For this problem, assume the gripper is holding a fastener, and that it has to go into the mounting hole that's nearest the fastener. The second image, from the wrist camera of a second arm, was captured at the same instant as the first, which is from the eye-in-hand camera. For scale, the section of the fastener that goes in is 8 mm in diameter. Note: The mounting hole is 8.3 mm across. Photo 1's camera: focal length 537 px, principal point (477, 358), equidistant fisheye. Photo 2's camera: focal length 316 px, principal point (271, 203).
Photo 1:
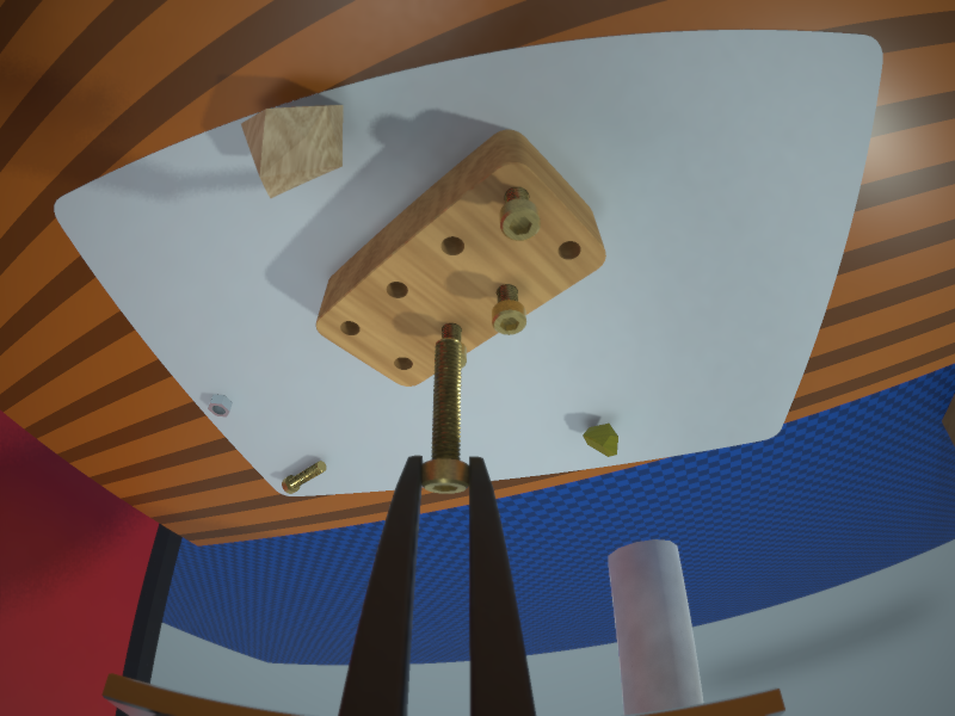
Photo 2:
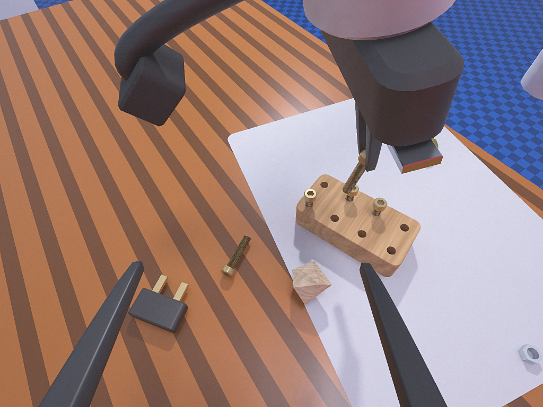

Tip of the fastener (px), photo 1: (448, 344)
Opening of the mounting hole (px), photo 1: (452, 246)
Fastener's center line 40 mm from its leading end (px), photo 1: (445, 475)
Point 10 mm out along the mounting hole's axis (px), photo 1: (451, 263)
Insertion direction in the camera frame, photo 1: [-0.01, -0.74, 0.68]
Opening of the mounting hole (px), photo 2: (334, 218)
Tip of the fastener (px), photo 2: (346, 190)
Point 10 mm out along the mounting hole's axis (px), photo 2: (336, 212)
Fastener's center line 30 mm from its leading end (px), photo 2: (361, 167)
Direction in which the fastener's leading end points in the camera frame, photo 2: [-0.21, 0.58, 0.79]
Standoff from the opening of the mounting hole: 44.5 mm
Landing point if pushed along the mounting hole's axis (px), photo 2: (338, 217)
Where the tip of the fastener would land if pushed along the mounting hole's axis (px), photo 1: (452, 254)

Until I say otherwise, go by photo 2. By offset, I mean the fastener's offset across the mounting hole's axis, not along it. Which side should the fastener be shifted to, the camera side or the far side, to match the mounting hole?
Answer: The camera side, 1.6 mm.

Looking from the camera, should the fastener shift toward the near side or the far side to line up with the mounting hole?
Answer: Near side

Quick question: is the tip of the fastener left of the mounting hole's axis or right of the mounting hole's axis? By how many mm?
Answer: Right, 3.2 mm

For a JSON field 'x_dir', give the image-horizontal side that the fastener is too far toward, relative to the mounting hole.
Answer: right

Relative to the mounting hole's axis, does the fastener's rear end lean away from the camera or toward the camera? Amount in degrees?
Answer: Away, 7°

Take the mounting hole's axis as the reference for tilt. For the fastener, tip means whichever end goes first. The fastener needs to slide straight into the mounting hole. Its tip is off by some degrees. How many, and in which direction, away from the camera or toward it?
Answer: 7 degrees, toward the camera.

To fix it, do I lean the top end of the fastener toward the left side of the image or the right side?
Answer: Left side
